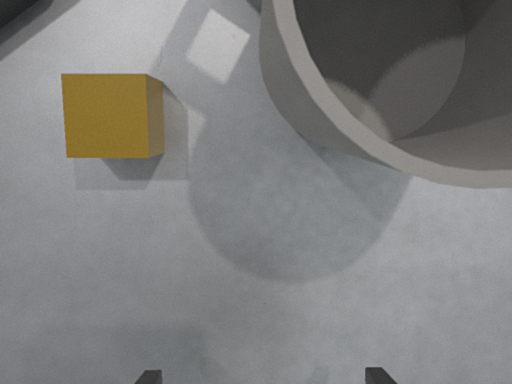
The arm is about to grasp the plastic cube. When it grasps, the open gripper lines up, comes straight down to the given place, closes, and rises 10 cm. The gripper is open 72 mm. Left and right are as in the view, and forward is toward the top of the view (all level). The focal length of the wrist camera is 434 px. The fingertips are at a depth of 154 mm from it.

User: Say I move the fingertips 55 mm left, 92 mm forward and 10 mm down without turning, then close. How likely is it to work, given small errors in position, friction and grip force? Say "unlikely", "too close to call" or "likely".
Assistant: too close to call

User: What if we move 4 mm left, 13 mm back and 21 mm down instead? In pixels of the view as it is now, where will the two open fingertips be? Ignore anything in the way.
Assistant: (162, 375) and (339, 373)

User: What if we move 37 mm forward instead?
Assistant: (158, 276) and (369, 274)
